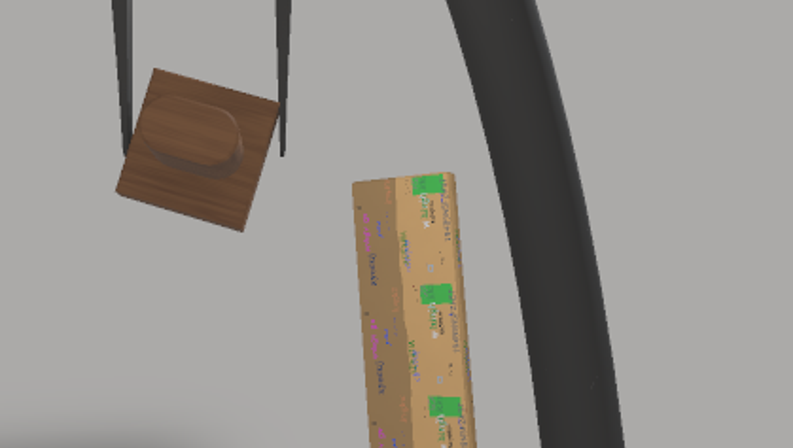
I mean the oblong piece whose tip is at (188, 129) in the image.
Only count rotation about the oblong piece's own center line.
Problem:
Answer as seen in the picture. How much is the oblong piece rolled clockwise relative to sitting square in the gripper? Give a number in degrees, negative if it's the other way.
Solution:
+18

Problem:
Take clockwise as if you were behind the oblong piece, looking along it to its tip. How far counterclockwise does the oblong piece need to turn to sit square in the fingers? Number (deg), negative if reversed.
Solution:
-18
